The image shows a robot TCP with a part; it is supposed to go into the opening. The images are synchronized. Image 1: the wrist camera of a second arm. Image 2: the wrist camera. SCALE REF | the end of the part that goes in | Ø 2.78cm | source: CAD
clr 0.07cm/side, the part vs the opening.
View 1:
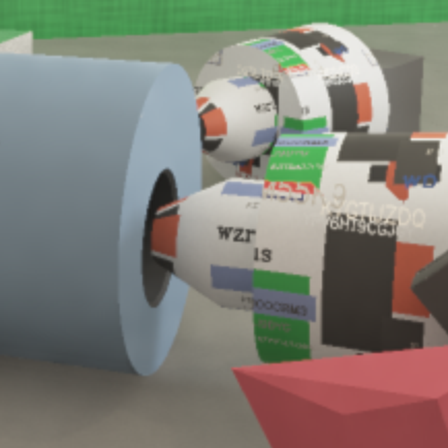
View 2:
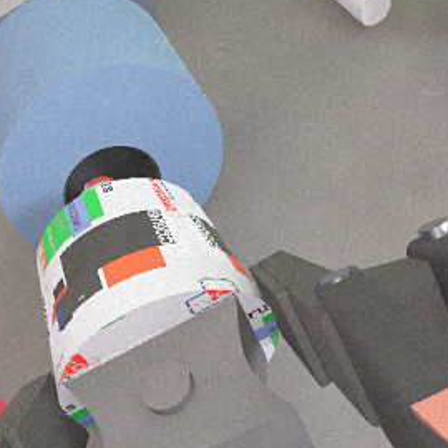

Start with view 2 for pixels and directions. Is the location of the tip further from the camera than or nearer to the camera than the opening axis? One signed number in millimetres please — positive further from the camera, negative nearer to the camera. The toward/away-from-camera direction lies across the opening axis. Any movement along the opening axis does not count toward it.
-1.2
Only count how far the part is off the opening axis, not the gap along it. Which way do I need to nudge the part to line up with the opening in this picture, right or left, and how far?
Right, 3.9 mm
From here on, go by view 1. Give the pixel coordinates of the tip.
x=158, y=235
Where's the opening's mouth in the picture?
x=161, y=237
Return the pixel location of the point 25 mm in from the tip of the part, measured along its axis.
x=271, y=246
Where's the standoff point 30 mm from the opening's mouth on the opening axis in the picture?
x=295, y=252
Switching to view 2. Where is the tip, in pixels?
x=100, y=193
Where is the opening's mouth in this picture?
x=113, y=190
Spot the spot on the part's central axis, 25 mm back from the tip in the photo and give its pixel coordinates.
x=123, y=249
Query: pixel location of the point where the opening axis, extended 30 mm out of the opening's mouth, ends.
x=142, y=257
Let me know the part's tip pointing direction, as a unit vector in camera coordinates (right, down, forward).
[-0.31, -0.77, 0.56]
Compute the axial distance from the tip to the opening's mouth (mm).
0.5
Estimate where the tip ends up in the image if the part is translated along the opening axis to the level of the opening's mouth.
x=100, y=192
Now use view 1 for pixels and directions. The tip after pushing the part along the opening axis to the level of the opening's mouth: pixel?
x=156, y=234
